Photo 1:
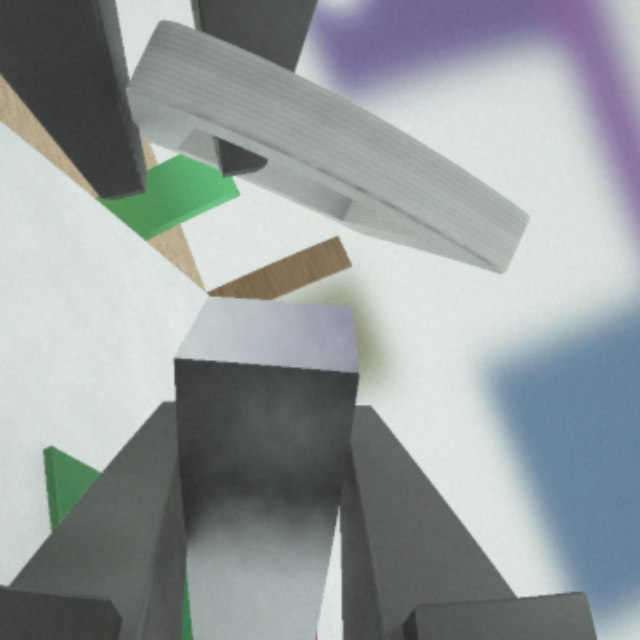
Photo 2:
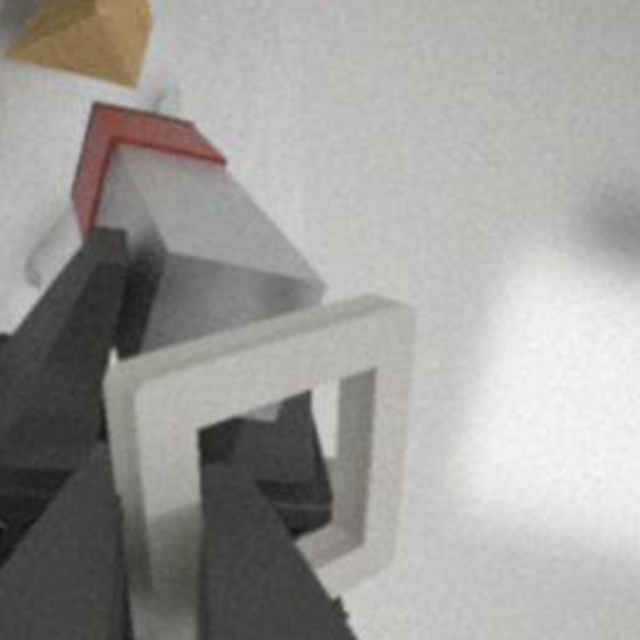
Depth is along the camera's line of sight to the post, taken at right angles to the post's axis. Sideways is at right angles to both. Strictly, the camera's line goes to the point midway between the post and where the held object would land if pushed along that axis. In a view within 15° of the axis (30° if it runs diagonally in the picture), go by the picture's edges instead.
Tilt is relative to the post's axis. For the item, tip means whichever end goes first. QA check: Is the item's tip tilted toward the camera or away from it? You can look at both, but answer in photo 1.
The tip is tilted 13.9° toward the camera.
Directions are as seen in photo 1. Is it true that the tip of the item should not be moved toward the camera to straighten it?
Yes
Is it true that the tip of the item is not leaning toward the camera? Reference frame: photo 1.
No
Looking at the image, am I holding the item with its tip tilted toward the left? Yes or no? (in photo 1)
Yes
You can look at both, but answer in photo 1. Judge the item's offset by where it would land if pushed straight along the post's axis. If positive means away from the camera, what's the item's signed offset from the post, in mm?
-5.6 mm
